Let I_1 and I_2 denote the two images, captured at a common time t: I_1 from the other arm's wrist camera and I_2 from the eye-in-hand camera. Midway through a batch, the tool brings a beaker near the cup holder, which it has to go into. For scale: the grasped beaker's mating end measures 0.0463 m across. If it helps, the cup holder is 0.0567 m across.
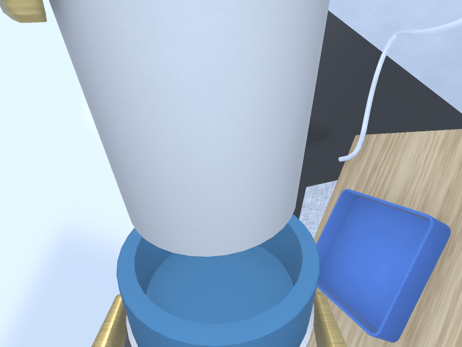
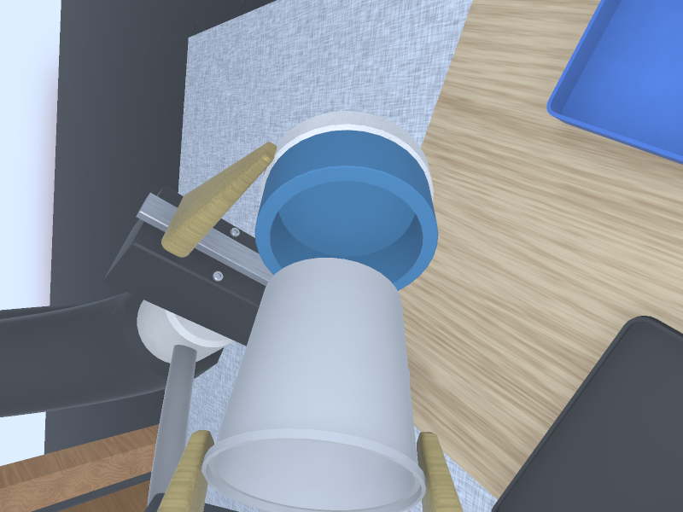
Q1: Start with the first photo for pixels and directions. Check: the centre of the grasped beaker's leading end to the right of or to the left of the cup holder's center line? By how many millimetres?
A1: 1.2 mm left
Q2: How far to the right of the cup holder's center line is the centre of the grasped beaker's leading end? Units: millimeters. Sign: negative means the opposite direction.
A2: -1.2
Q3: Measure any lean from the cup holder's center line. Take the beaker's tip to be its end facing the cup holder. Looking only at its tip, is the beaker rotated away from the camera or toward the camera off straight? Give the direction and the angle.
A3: Away from the camera, 2°
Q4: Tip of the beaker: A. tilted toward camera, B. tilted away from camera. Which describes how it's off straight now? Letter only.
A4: B
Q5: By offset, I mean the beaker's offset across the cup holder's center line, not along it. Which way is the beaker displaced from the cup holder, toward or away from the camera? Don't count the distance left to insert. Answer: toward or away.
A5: toward
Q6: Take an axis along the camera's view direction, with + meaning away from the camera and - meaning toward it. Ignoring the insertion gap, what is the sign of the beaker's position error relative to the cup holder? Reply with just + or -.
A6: -
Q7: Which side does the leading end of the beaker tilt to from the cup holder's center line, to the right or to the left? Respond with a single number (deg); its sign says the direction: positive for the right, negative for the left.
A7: 2
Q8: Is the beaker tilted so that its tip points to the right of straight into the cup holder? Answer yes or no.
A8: yes
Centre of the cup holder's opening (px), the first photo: (219, 246)
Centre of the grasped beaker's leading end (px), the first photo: (213, 192)
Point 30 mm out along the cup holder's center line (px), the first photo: (216, 172)
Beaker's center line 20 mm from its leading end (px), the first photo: (207, 127)
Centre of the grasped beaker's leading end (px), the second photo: (332, 306)
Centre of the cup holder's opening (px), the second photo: (346, 244)
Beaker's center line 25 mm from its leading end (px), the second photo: (325, 372)
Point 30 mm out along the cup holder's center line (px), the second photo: (345, 306)
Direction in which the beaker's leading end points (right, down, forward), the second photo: [0.07, -0.70, 0.71]
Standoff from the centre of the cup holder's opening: 26.8 mm
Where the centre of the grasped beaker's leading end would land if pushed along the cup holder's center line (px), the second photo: (334, 251)
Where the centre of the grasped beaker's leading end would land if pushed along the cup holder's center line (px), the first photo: (216, 259)
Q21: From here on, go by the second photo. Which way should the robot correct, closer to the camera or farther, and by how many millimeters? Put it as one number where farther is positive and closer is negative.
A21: -4.0 mm
